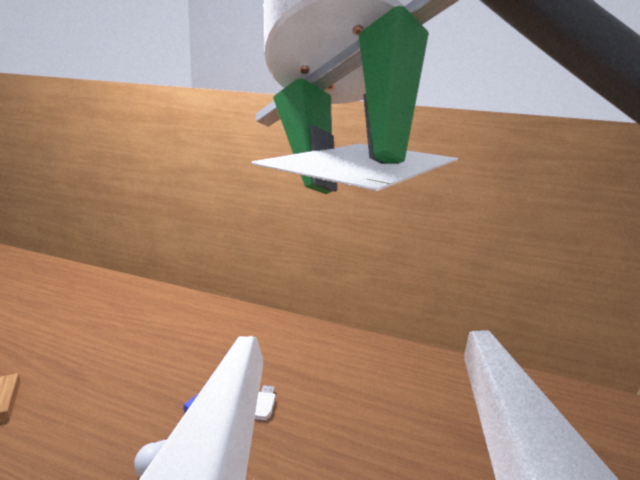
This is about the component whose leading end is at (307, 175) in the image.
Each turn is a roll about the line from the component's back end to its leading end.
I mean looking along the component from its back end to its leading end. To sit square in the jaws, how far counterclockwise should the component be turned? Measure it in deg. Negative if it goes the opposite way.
-30

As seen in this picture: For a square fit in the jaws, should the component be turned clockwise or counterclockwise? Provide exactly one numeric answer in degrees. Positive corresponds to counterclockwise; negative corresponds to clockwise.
30
